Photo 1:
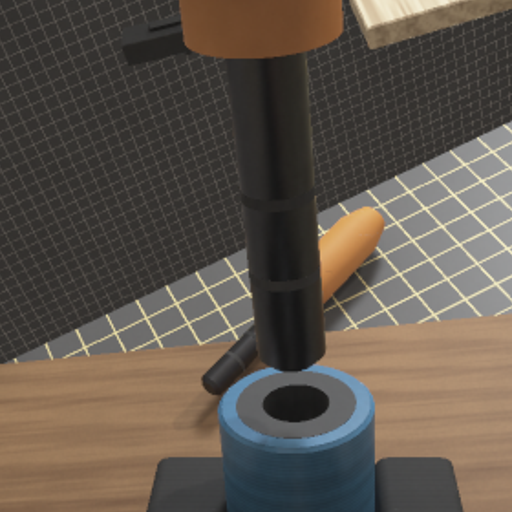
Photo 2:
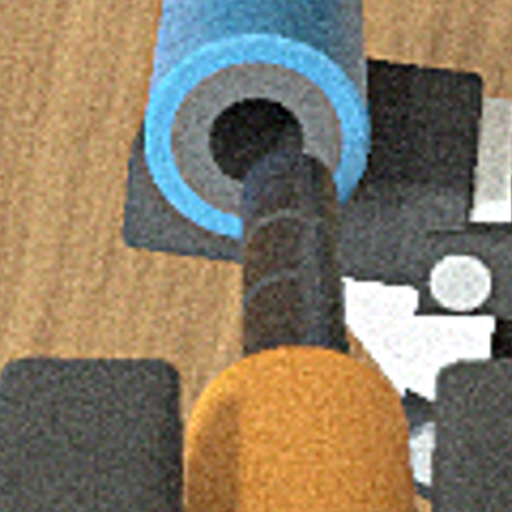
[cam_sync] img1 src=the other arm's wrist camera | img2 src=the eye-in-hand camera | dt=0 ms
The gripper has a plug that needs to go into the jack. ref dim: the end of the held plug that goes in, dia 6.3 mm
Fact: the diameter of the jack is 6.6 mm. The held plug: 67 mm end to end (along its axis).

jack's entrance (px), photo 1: (296, 403)
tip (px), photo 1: (292, 359)
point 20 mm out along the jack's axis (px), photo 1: (287, 214)
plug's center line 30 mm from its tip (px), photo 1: (263, 33)
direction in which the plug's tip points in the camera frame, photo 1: [0.07, 0.82, 0.57]
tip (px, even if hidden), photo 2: (289, 187)
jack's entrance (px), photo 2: (256, 141)
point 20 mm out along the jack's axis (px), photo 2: (250, 278)
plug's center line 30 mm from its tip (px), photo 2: (298, 441)
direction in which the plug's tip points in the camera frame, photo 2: [-0.01, -0.46, 0.89]
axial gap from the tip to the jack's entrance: 0.007 m
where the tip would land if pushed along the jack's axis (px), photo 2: (290, 145)
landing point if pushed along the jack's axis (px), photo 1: (295, 416)
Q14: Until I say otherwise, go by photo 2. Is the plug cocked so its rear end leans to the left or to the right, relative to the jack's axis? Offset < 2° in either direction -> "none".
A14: none
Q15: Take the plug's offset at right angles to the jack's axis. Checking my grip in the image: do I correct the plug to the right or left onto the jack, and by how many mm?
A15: Left, 2 mm
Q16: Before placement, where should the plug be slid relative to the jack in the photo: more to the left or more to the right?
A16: It should be slid more to the left.
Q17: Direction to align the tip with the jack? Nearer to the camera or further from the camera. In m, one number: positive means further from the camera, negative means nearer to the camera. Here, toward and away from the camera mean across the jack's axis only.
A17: 0.000
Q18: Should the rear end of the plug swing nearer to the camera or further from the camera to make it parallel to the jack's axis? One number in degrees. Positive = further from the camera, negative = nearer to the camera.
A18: -2.0
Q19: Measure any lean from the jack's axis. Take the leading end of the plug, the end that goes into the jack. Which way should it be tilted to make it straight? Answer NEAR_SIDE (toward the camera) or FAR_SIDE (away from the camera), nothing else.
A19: FAR_SIDE
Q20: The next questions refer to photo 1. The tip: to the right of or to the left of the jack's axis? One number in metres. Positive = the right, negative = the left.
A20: 0.000
